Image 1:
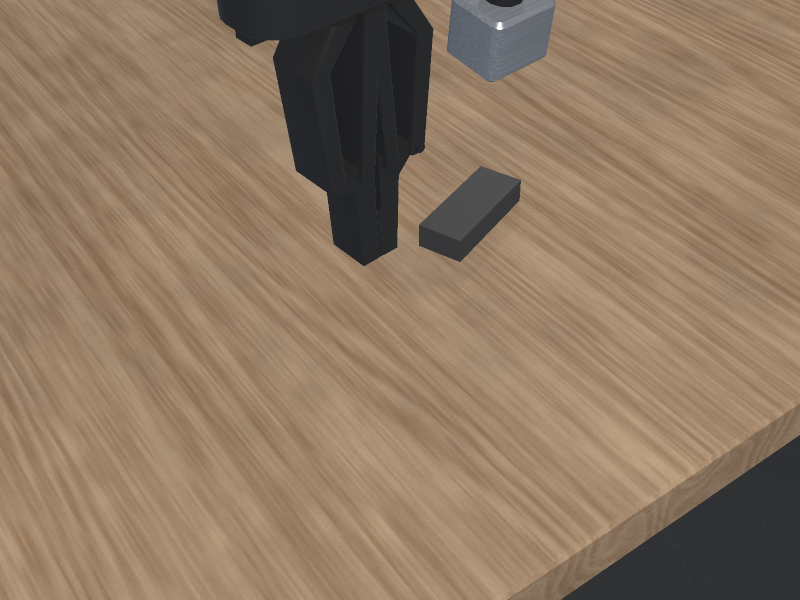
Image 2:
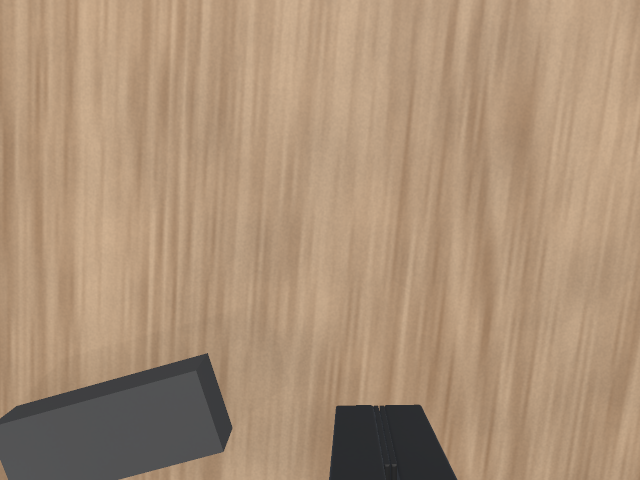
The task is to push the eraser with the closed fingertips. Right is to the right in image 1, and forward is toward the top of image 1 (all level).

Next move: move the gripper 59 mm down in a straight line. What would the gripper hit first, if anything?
The table
